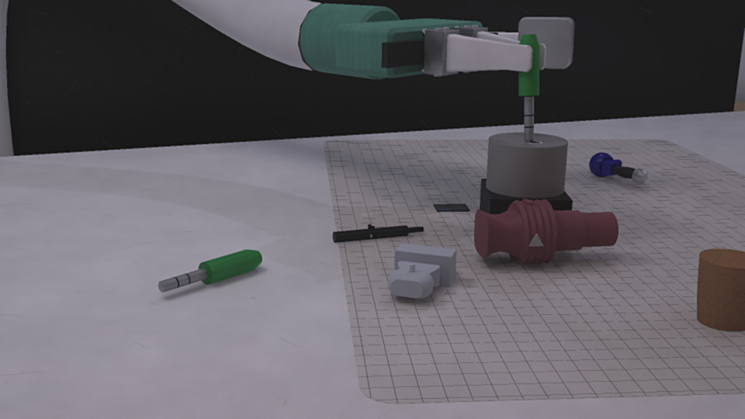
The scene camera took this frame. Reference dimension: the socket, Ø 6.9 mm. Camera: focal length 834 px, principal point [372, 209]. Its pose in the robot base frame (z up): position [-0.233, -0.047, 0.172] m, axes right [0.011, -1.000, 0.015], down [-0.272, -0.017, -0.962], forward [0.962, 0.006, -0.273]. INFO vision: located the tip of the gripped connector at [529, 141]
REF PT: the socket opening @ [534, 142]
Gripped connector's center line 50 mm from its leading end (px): [529, 63]
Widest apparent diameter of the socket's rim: 11 px
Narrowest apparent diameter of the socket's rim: 2 px
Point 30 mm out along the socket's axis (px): [537, 96]
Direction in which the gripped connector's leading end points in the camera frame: [0.04, 0.98, 0.18]
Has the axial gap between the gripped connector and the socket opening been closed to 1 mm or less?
Yes
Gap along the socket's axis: 0.4 mm
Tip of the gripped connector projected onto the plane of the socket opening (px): [529, 141]
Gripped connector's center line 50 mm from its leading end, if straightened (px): [534, 64]
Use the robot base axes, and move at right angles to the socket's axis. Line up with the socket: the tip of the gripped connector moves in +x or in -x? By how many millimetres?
Unclear from this view: probably between 8.0 mm -x and 3.0 mm +x. A closer look or another angle would help.
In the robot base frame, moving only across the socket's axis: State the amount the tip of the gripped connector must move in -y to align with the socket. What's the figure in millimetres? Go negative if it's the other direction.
3.5
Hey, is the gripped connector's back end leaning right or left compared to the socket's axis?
Left
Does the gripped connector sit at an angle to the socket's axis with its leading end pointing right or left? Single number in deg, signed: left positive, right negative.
-4
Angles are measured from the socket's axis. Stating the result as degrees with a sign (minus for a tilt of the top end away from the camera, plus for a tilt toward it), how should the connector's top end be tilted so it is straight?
+5°
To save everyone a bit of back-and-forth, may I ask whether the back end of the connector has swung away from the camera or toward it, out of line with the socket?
Away
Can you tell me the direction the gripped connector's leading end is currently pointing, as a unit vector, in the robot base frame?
[-0.09, -0.05, -0.99]
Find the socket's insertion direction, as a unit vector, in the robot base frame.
[0.00, 0.00, -1.00]
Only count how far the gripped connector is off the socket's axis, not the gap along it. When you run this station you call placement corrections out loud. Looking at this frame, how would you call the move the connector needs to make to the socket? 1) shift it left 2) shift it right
2
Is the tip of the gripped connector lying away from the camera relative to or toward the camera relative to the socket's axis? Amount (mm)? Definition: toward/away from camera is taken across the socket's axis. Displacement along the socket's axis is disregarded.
Hard to tell from this view: probably between 7.0 mm toward and 8.0 mm away. A closer look or another angle would help.
